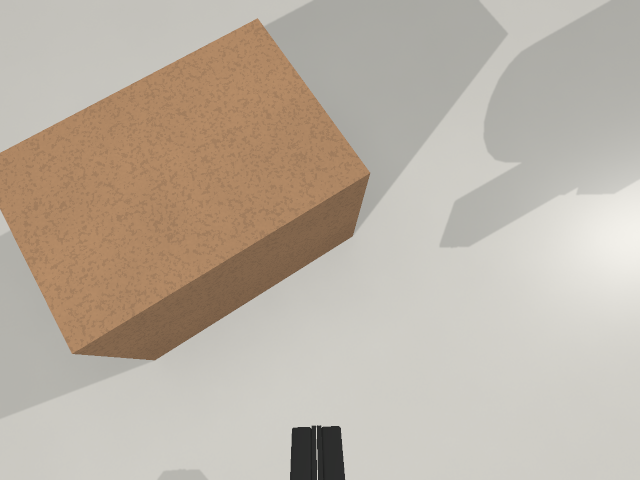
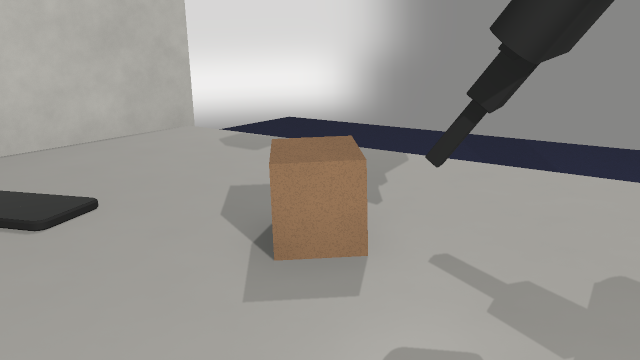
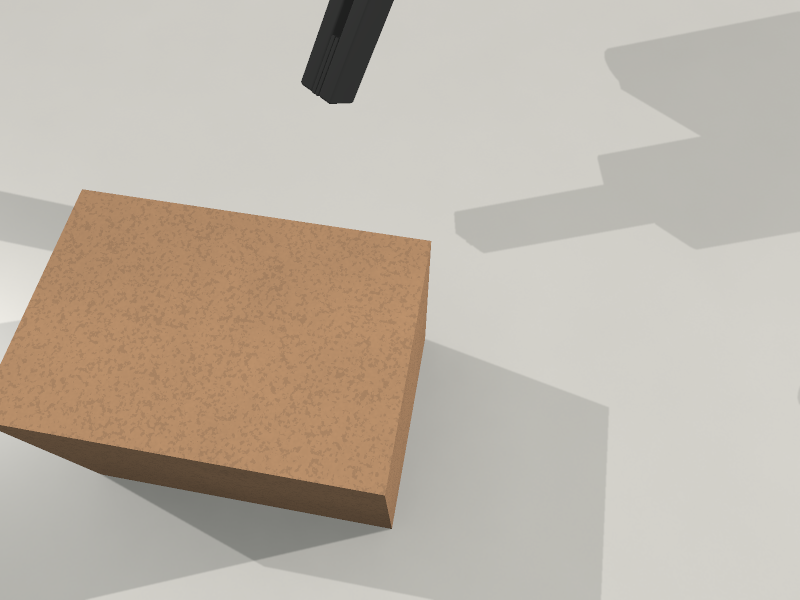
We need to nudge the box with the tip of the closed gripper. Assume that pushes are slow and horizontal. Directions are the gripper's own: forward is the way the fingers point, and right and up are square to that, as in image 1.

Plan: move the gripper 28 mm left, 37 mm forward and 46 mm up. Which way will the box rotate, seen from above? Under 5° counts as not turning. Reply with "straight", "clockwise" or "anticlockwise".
straight

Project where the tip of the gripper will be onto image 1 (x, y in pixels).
(215, 229)

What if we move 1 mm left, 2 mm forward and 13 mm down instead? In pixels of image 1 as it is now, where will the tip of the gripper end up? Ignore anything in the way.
(313, 472)
